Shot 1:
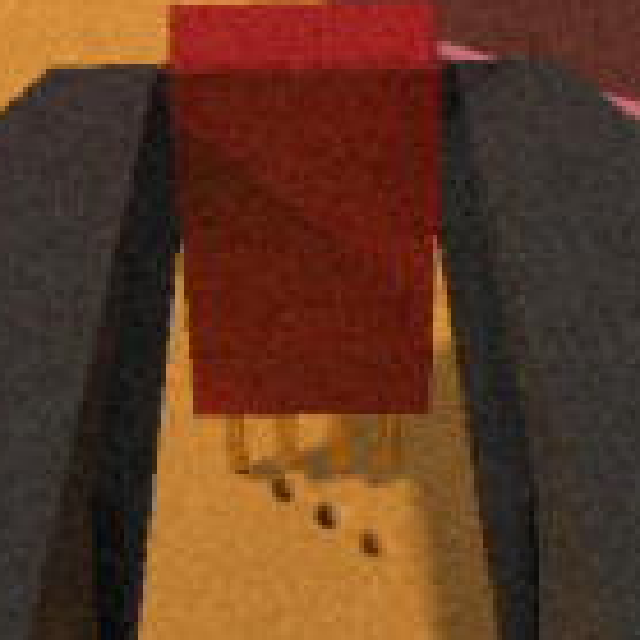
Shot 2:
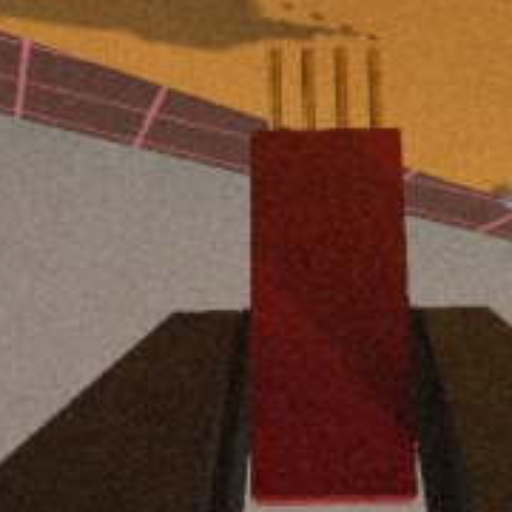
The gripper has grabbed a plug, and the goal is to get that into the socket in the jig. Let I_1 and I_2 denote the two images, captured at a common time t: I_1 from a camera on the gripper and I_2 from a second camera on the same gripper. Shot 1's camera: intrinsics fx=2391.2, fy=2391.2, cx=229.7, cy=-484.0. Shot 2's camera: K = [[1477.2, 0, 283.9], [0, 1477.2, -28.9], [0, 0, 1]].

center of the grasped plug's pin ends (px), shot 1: (313, 462)
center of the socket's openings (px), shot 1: (307, 501)
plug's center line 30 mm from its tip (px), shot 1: (304, 80)
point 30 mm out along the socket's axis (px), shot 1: (446, 95)
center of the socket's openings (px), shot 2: (327, 22)
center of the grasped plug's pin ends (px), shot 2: (324, 50)
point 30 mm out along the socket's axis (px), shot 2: (246, 417)
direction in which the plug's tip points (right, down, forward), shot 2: [-0.01, -0.90, 0.43]
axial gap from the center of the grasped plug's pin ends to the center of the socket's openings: 2.0 mm
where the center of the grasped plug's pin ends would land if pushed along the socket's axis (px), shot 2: (328, 26)
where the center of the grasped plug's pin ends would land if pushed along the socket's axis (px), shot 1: (305, 485)
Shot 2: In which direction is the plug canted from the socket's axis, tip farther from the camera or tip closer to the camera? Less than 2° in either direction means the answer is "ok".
farther
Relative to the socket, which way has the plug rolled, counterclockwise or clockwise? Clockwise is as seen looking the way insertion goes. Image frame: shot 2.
counterclockwise
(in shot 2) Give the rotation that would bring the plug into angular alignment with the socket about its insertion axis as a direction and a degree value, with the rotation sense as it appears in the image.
clockwise 29 deg
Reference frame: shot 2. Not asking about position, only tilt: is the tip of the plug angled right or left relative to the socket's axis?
left
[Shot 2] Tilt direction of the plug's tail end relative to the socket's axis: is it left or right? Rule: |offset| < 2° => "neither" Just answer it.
right
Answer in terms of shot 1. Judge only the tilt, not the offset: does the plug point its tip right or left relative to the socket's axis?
right
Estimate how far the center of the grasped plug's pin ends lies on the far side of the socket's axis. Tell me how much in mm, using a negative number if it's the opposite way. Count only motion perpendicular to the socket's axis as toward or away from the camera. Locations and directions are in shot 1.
0.8
